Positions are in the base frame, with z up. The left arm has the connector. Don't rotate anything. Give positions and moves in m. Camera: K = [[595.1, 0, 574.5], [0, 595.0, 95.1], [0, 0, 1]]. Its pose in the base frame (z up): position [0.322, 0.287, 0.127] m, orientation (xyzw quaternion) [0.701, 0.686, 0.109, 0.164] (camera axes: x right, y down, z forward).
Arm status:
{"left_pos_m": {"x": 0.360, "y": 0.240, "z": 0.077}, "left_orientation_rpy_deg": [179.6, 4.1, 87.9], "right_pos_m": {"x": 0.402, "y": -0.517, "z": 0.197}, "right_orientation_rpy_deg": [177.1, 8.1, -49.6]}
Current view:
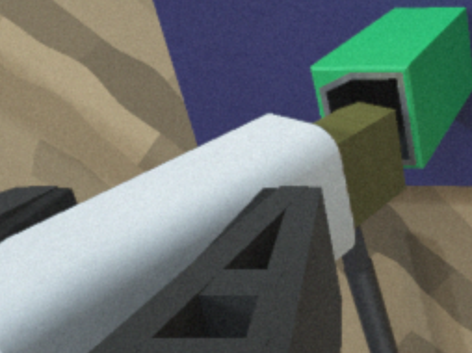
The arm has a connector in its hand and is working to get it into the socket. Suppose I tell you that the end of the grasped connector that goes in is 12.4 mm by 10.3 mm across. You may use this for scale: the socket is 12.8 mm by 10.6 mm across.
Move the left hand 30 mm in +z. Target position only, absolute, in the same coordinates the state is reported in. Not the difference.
{"x": 0.360, "y": 0.240, "z": 0.107}
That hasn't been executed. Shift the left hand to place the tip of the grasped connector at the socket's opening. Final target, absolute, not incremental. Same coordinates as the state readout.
{"x": 0.357, "y": 0.239, "z": 0.075}
